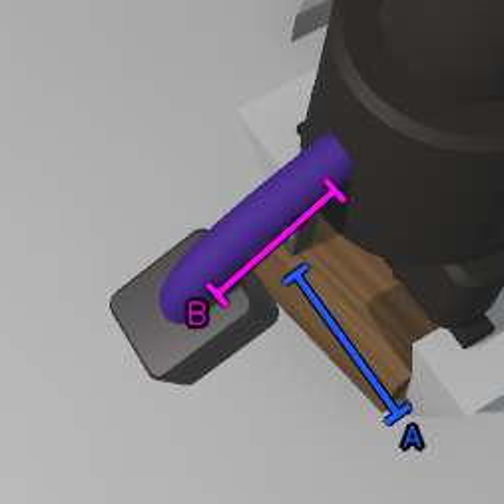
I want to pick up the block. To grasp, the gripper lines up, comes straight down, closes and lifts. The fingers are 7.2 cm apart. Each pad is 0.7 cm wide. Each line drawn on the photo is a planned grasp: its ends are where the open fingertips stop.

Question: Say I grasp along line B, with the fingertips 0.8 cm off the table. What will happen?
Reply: It's held firmly, and lifts cleanly.
